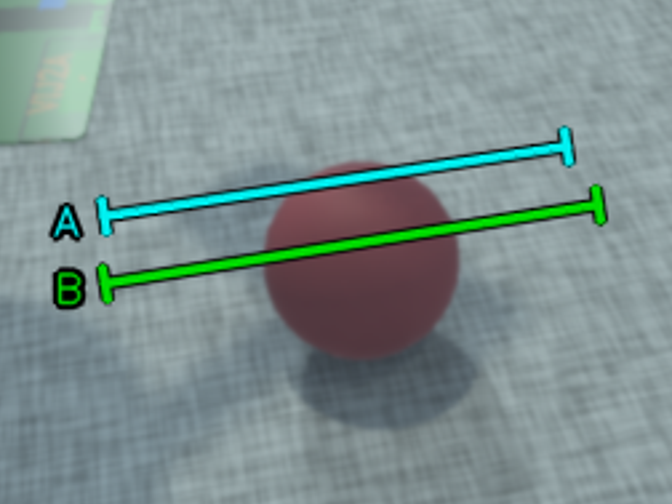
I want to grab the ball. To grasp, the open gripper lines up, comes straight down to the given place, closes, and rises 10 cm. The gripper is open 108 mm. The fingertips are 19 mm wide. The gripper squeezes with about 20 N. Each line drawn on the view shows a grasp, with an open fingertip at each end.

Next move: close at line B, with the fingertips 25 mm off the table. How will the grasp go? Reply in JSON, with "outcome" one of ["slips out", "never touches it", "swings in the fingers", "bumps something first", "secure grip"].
{"outcome": "secure grip"}
